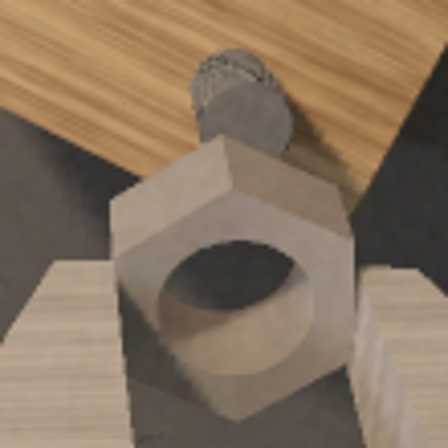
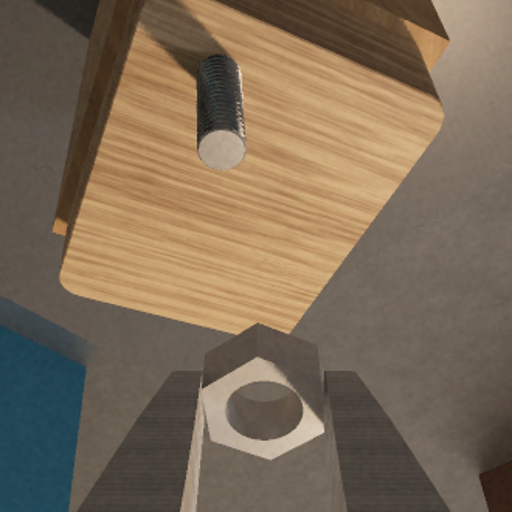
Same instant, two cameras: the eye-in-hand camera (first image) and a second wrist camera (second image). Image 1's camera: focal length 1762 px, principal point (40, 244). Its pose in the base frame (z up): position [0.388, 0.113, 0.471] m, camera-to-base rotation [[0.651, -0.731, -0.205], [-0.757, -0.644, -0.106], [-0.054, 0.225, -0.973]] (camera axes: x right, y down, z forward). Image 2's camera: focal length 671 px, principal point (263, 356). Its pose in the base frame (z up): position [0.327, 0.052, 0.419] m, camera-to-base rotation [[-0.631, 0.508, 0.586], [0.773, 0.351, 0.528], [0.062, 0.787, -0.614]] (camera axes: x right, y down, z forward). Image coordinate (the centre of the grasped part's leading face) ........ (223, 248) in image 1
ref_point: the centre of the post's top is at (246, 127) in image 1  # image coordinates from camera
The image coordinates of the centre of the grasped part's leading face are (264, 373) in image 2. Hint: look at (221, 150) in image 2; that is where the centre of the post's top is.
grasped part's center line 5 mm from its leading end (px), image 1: (232, 292)
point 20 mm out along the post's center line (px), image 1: (263, 173)
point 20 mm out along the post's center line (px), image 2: (225, 236)
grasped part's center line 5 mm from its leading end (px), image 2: (264, 401)
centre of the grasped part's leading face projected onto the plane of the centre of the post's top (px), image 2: (246, 149)
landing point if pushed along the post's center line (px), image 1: (198, 126)

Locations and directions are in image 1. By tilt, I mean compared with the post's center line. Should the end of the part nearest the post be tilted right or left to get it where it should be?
right

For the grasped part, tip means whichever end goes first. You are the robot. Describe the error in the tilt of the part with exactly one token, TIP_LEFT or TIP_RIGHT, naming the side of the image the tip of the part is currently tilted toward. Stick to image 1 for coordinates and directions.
TIP_LEFT

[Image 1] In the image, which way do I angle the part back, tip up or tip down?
Tip down

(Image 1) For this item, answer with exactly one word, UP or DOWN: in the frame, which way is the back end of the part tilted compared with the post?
DOWN
